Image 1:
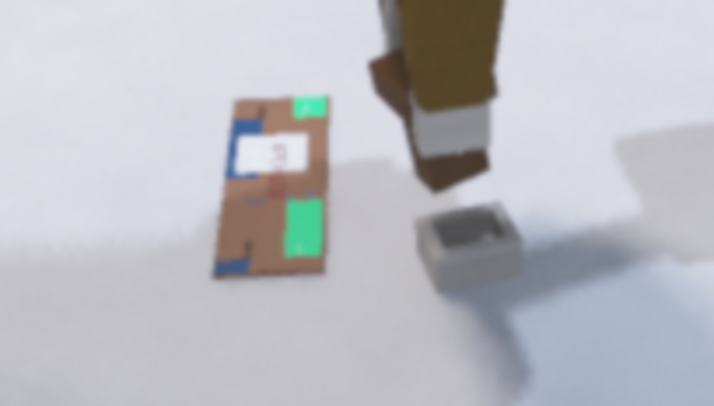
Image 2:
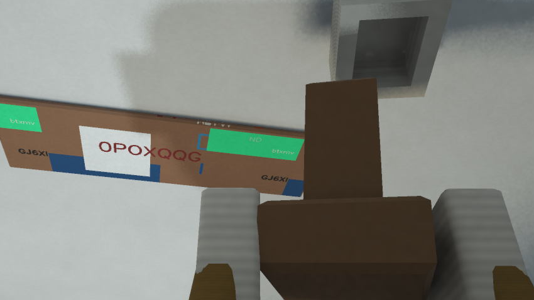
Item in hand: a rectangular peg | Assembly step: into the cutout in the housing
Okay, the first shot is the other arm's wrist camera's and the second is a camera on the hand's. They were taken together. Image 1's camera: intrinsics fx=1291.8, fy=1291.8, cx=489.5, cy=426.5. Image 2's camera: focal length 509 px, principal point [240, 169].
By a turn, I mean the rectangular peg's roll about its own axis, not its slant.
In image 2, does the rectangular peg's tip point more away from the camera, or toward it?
away
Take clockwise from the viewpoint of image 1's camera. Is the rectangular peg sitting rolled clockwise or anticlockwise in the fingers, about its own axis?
anticlockwise
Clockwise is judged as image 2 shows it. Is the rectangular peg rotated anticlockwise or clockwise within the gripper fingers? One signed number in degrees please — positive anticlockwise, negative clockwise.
13.1
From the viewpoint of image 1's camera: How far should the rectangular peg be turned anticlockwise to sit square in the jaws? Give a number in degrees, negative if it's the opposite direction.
-13.1
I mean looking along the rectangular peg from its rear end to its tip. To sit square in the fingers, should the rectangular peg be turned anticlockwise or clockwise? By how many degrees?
clockwise, 13.1 degrees
